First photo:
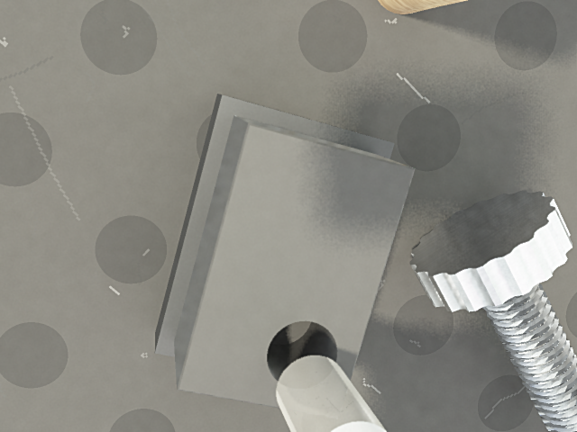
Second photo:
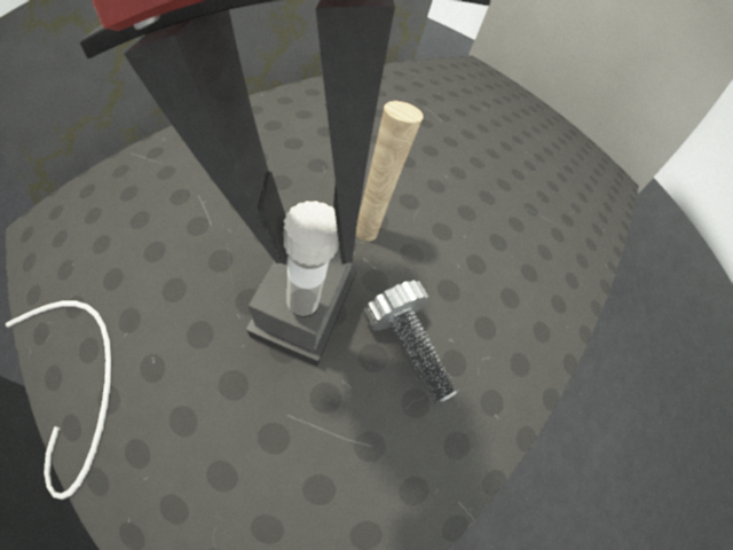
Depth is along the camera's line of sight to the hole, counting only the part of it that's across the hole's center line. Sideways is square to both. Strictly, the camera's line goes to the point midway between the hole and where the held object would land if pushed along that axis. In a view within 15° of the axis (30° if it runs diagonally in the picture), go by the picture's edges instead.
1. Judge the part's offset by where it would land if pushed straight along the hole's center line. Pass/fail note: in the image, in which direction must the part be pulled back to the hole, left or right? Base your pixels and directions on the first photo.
Right

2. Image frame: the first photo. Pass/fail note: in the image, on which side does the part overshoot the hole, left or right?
Left

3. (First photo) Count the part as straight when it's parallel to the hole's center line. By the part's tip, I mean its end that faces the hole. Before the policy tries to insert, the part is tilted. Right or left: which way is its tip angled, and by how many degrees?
Left, 2 degrees

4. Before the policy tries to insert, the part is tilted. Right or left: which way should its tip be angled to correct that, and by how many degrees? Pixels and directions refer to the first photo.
Right, 2 degrees

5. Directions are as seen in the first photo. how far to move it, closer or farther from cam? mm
closer, 4.0 mm

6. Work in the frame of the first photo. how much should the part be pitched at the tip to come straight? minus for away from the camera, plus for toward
-2°

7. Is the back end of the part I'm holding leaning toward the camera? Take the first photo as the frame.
No.
